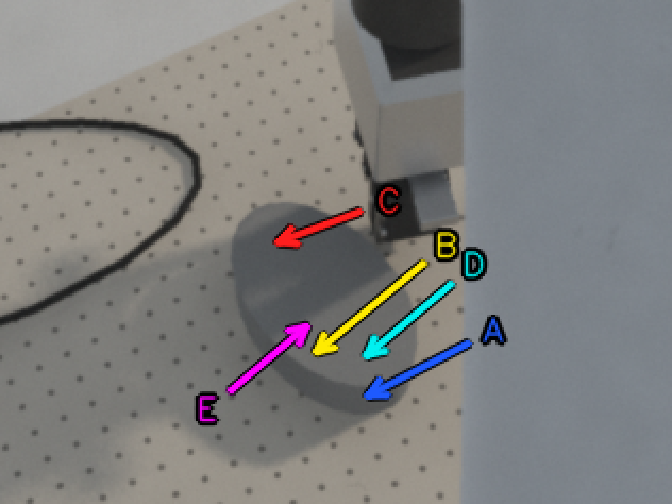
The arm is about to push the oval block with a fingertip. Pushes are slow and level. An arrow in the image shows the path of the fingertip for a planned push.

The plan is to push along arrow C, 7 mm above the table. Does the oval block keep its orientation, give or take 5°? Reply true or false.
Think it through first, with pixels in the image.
The push goes from (359, 211) to (278, 242).
In the image, it goes mostly left.
The center of mass is at (322, 306). Projected to the push's height, it's at (322, 314).
The push's line passes above the center of mass.
Pushing left, above the center of mass, turns it counterclockwise.
Answer: false
